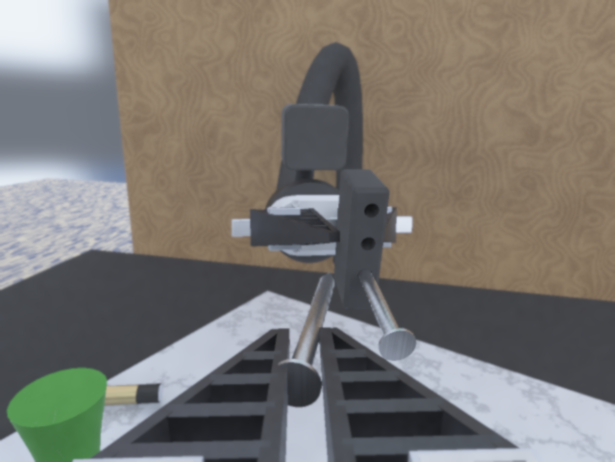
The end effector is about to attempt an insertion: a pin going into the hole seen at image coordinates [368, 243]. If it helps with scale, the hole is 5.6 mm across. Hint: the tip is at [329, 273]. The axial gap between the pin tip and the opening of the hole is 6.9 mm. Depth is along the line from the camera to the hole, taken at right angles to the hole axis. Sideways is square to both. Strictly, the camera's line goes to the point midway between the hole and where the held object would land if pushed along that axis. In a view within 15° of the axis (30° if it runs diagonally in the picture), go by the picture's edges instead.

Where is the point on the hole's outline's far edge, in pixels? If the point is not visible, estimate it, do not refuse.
[370, 249]
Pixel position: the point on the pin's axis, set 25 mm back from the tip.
[319, 305]
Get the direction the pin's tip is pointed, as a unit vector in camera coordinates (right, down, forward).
[0.18, -0.28, 0.94]
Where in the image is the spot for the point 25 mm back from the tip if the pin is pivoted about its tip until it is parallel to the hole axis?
[342, 315]
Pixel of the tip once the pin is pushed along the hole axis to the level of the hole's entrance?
[327, 263]
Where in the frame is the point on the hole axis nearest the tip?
[373, 252]
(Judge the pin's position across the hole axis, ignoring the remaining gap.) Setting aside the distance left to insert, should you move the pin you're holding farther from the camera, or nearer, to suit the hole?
Nearer
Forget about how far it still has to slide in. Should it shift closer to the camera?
Yes
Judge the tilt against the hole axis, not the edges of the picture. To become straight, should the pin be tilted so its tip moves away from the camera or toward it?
It should be tilted so its tip moves toward the camera.
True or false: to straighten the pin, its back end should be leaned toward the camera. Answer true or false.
false
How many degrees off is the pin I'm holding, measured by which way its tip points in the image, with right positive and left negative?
11°
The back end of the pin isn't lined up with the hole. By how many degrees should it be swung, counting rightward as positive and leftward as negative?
+11°
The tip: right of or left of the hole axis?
Left
